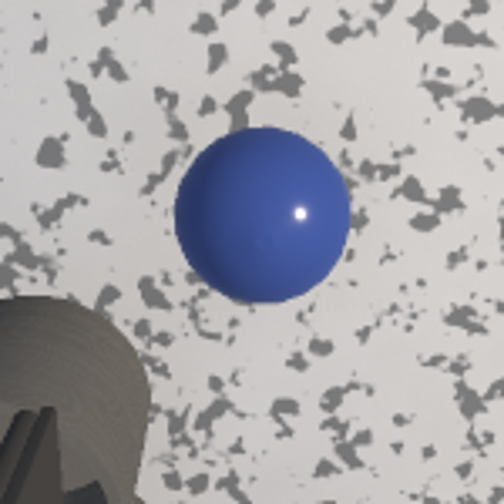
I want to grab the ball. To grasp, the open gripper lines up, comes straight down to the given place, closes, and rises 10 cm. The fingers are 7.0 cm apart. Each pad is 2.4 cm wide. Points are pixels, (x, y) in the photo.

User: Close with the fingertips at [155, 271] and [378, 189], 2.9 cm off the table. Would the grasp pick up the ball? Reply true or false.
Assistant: true
